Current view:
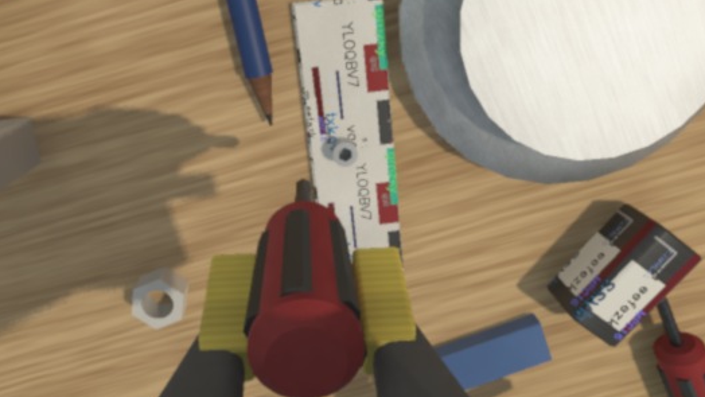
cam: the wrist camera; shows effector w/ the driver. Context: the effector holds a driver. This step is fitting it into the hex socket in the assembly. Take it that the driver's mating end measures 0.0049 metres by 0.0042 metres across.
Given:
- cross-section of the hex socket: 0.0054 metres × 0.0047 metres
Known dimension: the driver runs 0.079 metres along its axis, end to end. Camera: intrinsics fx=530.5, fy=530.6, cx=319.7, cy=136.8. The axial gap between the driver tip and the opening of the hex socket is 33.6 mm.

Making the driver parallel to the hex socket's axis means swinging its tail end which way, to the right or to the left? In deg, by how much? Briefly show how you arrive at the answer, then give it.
Tip at [303, 185]
50 mm back along its center line: [304, 268]
If it were straight, that would be at [304, 268]
The difference has a component of 0.0 px to the left
At about 4.77 px/mm, that's 0.0 / 4.77 = 0.0 mm
Its tail end leans asin(0.0 / 50) = 0° that way
=> 0°

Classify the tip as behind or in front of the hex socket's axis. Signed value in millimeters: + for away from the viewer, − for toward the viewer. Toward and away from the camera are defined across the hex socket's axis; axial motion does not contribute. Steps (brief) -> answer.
Tip at [303, 185], hex socket at [345, 154]
Gap along the axis ≈ 33.6 mm
Pushed straight in, it lands at [302, 152]
Its miss has a component of 8.1 px toward the viewer
Scale that way ≈ 2.64 px/mm
Offset = 8.1 / 2.64 = 3.1 mm
=> -3.1

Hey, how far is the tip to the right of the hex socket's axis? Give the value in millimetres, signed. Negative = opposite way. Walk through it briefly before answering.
Tip at [303, 185], hex socket at [345, 154]
Gap along the axis ≈ 33.6 mm
Pushed straight in, it lands at [302, 152]
Its miss has a component of 41.8 px to the left
Scale that way ≈ 2.76 px/mm
Offset = 41.8 / 2.76 = 15.1 mm
=> -15.1
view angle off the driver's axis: 20°
